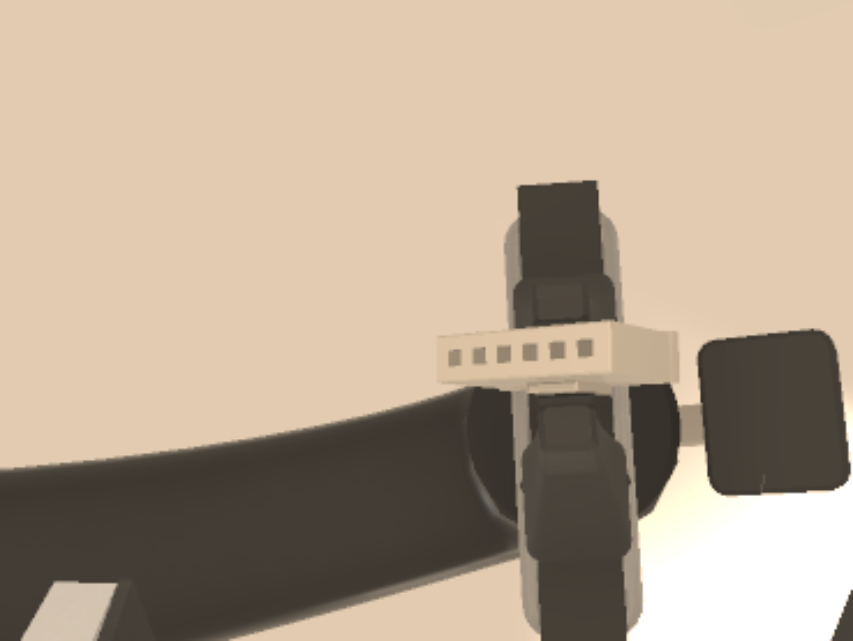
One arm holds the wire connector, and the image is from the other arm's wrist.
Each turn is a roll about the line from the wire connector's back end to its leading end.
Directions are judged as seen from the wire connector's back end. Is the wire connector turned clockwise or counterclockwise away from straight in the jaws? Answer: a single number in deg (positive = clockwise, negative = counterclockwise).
-3.2
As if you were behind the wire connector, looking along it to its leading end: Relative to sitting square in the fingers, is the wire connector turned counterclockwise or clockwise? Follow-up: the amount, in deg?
counterclockwise, 3.2°
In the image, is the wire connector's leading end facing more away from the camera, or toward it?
toward
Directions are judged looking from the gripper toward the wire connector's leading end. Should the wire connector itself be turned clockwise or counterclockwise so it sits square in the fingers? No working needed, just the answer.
clockwise
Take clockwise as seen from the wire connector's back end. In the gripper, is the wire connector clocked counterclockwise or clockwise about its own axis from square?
counterclockwise
